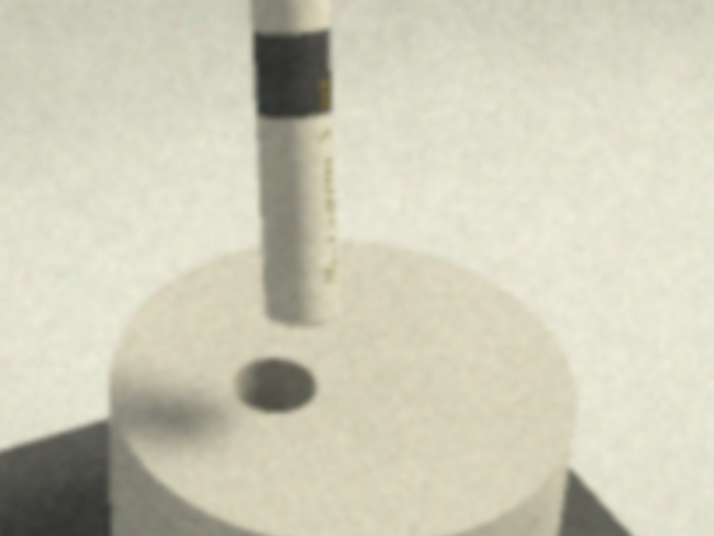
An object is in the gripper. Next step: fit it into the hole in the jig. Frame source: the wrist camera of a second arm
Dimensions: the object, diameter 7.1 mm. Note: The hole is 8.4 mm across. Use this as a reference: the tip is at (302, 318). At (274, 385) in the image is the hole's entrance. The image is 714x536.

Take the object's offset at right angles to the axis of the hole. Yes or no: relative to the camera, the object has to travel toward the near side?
No
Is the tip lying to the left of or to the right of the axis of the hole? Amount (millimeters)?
2.3 mm right
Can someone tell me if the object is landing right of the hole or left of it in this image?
It's landing right of it.
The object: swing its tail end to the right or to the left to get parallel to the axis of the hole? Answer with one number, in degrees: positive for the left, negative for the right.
-5
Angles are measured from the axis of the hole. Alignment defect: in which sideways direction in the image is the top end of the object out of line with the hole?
Left
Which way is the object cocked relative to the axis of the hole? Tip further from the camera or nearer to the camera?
Nearer
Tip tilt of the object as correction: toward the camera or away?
As correction, the tip should be tilted 22° away from the camera.
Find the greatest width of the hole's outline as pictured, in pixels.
85
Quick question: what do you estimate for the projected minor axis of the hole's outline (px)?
56
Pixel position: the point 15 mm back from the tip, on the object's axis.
(296, 162)
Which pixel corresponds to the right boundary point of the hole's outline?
(317, 387)
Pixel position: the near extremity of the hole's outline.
(273, 413)
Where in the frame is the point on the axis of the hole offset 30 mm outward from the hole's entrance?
(285, 131)
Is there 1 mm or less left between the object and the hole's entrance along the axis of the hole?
No
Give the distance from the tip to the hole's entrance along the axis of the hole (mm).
11.4
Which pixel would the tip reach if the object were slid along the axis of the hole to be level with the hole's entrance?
(297, 409)
